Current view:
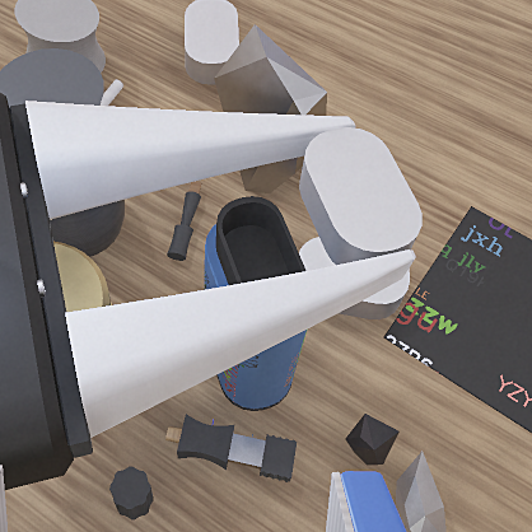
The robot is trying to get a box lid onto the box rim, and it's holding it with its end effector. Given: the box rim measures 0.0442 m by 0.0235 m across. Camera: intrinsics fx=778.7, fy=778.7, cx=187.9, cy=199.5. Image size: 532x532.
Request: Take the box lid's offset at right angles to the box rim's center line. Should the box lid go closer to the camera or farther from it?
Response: Closer
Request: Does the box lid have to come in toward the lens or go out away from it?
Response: in
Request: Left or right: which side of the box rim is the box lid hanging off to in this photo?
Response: right
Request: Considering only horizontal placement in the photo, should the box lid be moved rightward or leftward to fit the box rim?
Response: It should be moved leftward.
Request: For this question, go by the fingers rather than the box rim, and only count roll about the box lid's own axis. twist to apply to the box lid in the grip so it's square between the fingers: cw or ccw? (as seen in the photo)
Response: cw
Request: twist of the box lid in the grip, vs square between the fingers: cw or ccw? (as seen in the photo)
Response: ccw
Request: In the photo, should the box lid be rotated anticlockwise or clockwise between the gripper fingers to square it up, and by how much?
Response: It should be rotated 1.9° clockwise between the fingers.
